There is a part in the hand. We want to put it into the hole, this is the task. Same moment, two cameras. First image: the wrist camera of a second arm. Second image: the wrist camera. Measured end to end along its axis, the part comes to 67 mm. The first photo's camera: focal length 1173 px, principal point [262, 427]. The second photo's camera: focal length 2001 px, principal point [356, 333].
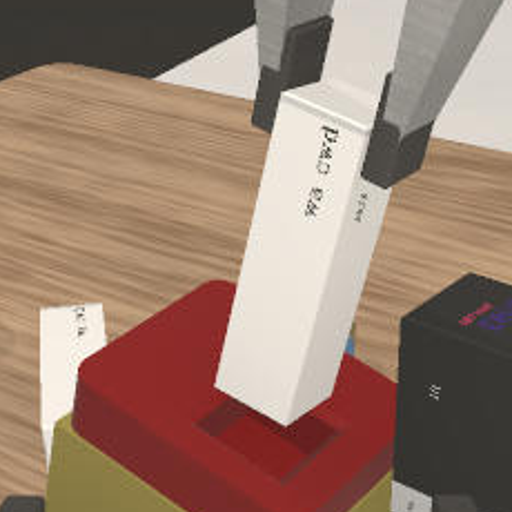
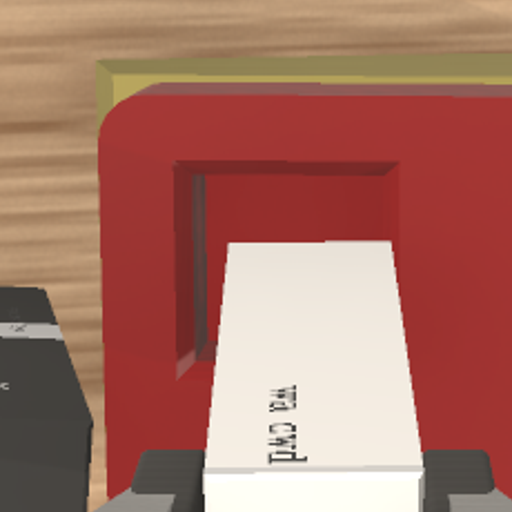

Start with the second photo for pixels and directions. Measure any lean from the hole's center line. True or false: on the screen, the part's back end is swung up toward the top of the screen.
False
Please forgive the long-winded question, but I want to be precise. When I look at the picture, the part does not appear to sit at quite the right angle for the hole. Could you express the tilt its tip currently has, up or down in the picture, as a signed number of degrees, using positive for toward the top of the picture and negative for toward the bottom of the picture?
+8°
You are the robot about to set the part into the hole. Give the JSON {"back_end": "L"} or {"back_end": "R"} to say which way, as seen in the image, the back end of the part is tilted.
{"back_end": "R"}
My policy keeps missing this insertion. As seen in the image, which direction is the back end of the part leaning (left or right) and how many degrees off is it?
Right, 5 degrees
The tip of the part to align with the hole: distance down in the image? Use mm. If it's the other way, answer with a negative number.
-4.7
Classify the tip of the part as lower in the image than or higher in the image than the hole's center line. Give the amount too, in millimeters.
lower, 4.7 mm
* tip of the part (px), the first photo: [273, 392]
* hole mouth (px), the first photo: [269, 421]
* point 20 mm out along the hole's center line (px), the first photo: [289, 352]
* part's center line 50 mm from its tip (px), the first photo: [327, 185]
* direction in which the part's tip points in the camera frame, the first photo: [-0.21, 0.81, 0.55]
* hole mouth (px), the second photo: [286, 273]
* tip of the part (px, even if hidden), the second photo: [310, 317]
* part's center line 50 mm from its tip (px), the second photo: [313, 491]
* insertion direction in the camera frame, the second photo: [0.06, -0.21, 0.97]
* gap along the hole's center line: 3.4 mm
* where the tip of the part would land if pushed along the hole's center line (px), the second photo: [312, 311]
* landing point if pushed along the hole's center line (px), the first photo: [269, 404]
